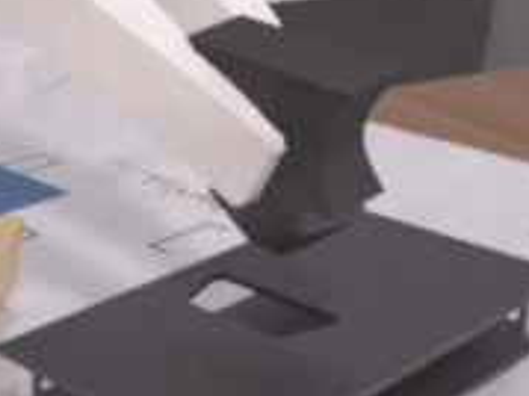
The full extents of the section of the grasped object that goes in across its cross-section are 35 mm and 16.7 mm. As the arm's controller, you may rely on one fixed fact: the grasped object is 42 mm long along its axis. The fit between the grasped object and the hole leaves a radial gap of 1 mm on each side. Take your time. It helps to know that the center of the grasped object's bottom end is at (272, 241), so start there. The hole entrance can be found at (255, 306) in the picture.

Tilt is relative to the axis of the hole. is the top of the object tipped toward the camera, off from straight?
yes
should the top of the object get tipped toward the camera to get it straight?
no
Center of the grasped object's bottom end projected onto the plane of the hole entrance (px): (265, 310)
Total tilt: 8 deg
